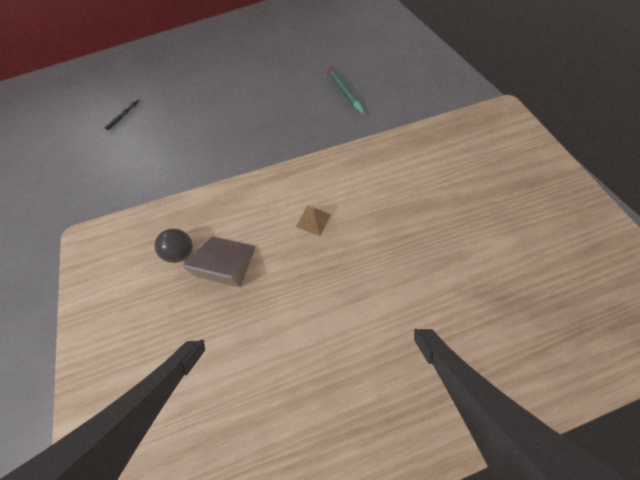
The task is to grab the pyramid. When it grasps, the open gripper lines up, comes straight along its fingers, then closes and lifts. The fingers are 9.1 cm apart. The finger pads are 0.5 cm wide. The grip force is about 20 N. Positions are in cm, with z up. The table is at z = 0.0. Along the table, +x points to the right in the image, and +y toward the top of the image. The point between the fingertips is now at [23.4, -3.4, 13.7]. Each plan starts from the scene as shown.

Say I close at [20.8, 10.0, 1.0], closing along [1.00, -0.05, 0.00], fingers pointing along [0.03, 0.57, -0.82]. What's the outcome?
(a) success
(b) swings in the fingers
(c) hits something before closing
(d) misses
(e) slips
e

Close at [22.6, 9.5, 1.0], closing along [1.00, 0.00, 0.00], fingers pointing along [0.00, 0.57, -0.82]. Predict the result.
It slips out of the fingers as they lift.

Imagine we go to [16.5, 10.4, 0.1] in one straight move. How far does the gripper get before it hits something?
About 18.7 cm
